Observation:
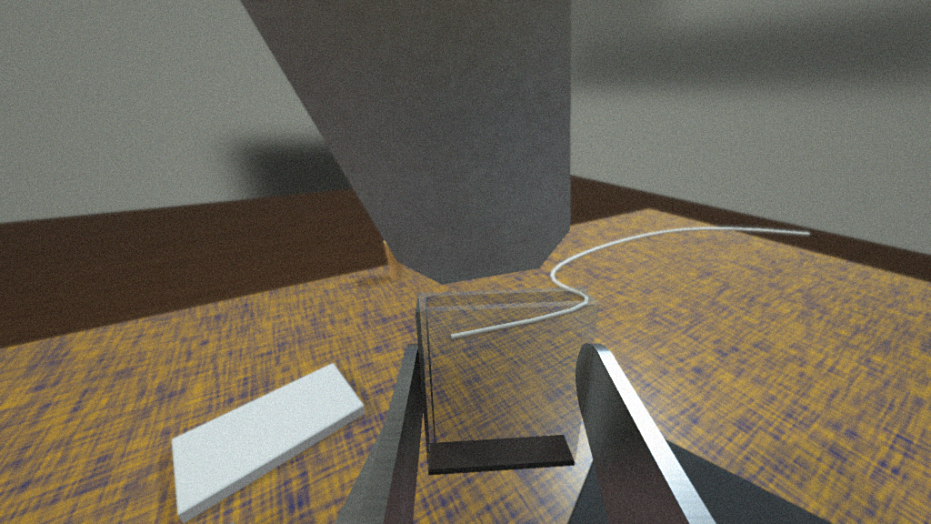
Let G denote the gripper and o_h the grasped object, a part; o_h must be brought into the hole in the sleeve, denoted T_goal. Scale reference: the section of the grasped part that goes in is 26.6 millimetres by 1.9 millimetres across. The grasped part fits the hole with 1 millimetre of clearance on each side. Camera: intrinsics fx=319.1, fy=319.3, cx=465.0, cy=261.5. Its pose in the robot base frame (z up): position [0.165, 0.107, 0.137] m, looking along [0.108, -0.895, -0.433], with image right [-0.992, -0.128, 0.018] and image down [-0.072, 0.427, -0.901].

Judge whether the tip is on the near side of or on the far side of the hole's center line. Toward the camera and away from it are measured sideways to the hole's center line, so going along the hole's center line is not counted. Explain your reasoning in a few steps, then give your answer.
Tip at [489, 274], hole at [505, 298]
Gap along the axis ≈ 5.3 mm
Pushed straight in, it lands at [488, 302]
Its miss has a component of 4.3 px to the near side
Scale that way ≈ 2.64 px/mm
Offset = 4.3 / 2.64 = 1.6 mm
So: Near side

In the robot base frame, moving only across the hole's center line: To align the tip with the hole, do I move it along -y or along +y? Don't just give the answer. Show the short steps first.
Move right ≈ 2.9 mm, along [-1.00, -0.03, 0.04]
Move to the far side ≈ 1.6 mm, along [0.02, -1.00, -0.07]
y: 2.9 × -0.03 + 1.6 × -1.0 = -1.7 mm
So: -y

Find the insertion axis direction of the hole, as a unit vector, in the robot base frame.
[-0.04, 0.07, -1.00]

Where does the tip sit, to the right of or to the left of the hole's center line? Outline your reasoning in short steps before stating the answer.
Tip at [489, 274], hole at [505, 298]
Gap along the axis ≈ 5.3 mm
Pushed straight in, it lands at [488, 302]
Its miss has a component of 16.4 px left
Scale that way ≈ 5.62 px/mm
Offset = 16.4 / 5.62 = 2.9 mm
So: Left

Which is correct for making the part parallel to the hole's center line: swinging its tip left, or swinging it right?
Left

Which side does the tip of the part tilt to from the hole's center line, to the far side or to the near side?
Far side

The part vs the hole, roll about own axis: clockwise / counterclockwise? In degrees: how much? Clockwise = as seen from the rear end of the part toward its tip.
Clockwise, 6 degrees

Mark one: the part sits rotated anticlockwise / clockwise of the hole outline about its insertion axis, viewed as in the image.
clockwise

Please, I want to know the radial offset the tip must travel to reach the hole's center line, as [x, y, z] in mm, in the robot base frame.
[-2.9, -1.7, 0.0]

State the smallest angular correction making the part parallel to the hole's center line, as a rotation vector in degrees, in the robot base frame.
[28, -10, -2]

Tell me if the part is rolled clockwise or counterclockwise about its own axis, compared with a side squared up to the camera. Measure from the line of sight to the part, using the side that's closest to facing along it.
Clockwise

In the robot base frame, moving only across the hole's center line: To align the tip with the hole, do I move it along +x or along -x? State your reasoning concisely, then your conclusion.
Move right ≈ 2.9 mm, along [-1.00, -0.03, 0.04]
Move to the far side ≈ 1.6 mm, along [0.02, -1.00, -0.07]
x: 2.9 × -1.0 + 1.6 × 0.02 = -2.9 mm
So: -x

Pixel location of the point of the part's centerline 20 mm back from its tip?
[460, 175]

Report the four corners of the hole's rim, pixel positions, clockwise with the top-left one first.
[426, 296], [578, 290], [587, 300], [425, 307]

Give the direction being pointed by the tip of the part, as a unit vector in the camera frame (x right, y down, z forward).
[0.24, 0.65, 0.73]

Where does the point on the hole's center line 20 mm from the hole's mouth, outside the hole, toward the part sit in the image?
[509, 185]
